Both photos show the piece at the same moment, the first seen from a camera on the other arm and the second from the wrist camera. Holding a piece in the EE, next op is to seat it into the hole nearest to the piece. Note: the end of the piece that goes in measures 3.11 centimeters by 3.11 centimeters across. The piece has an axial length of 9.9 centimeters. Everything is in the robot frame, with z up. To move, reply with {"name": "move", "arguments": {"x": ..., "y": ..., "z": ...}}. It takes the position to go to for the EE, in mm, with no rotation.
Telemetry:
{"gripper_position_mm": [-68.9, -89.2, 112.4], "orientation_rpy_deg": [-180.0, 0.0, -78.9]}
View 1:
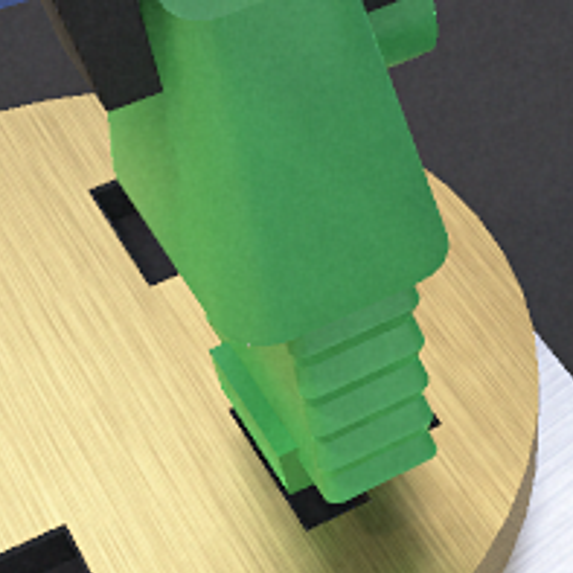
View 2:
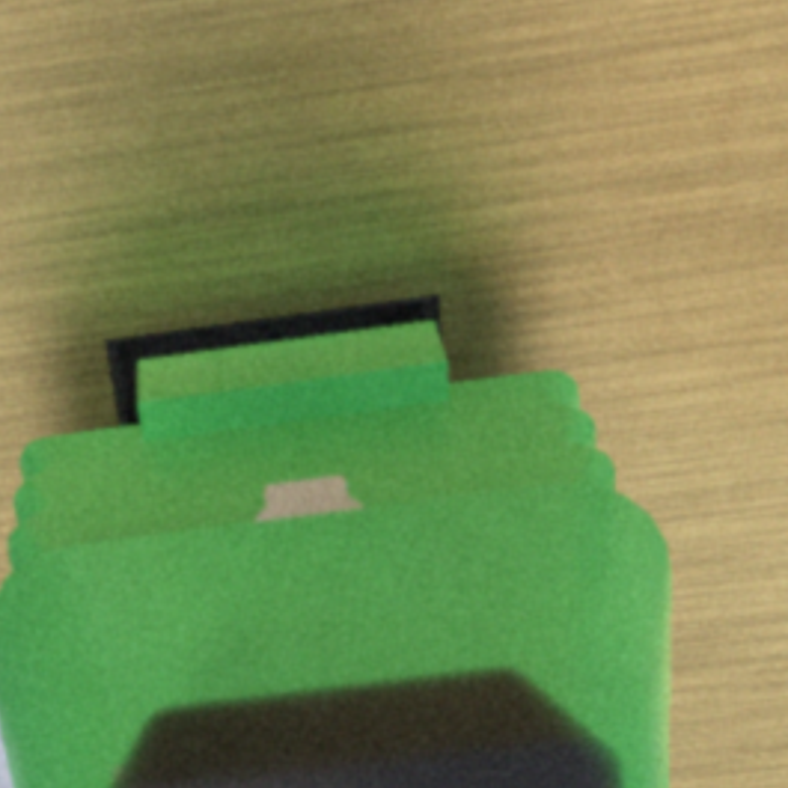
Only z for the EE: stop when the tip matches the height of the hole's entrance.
{"name": "move", "arguments": {"x": -68.9, "y": -89.2, "z": 105.6}}

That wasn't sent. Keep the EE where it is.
{"name": "move", "arguments": {"x": -68.9, "y": -89.2, "z": 112.4}}
